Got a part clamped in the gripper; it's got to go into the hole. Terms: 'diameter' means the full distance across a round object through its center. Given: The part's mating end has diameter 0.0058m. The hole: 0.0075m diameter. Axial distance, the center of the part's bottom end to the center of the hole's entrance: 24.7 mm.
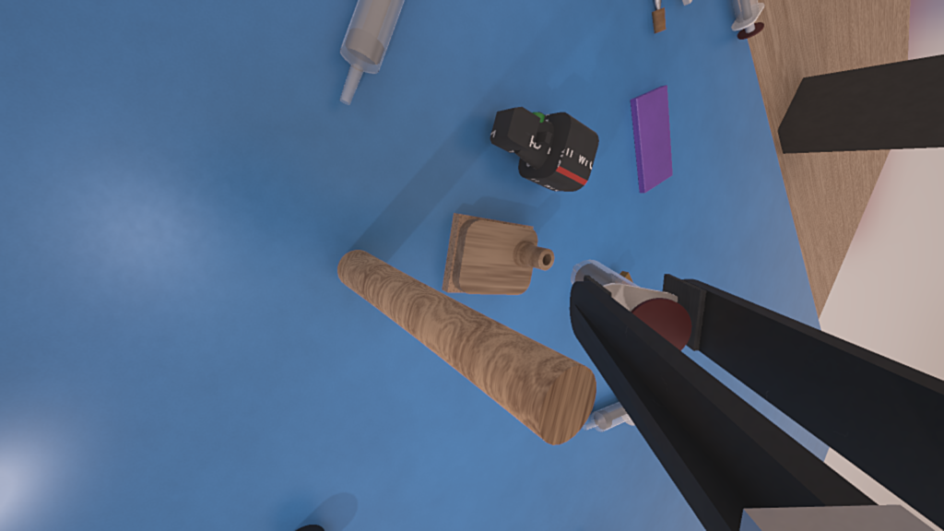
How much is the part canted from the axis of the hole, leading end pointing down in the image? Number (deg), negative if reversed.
-8

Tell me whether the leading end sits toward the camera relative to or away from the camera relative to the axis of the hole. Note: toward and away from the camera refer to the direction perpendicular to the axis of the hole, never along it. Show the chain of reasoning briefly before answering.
Leading end at (577, 268), hole at (547, 259)
Gap along the axis ≈ 24.7 mm
Pushed straight in, it lands at (545, 260)
Its miss has a component of 1.5 px toward the camera
Scale that way ≈ 1.12 px/mm
Offset = 1.5 / 1.12 = 1.3 mm
So: Toward

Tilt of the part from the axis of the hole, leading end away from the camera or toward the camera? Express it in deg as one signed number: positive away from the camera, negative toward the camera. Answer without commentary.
33

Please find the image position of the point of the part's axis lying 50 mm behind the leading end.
(610, 294)

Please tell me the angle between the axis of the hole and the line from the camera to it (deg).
47°

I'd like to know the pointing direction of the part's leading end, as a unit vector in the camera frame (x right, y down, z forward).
[-0.01, -0.22, 0.98]

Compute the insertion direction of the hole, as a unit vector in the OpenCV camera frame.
[-0.56, -0.19, 0.80]

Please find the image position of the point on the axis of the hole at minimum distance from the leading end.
(578, 267)
